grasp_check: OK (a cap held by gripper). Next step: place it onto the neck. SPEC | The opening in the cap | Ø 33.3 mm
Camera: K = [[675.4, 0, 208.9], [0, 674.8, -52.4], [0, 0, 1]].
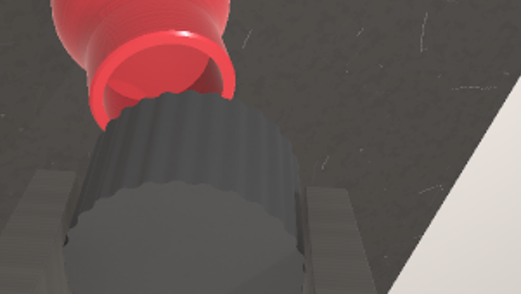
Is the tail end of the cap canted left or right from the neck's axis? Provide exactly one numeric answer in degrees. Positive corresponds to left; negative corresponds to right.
15
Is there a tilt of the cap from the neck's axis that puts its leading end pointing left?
No
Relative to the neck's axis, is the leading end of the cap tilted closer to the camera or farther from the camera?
Farther
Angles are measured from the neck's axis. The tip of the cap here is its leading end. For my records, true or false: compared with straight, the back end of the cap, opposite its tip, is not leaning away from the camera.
True
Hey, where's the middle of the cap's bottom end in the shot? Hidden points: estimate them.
(194, 174)
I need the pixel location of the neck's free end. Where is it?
(164, 93)
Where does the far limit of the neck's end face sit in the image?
(176, 144)
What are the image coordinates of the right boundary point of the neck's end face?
(232, 75)
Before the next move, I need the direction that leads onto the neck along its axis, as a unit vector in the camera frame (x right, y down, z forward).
[-0.21, -0.46, 0.86]
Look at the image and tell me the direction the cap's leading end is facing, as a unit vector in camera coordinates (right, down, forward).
[0.07, -0.43, 0.90]
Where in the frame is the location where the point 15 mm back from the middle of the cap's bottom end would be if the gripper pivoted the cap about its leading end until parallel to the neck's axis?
(211, 241)
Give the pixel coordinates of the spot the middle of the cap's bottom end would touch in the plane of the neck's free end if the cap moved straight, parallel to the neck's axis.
(174, 96)
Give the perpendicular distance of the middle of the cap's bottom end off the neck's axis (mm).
2.4
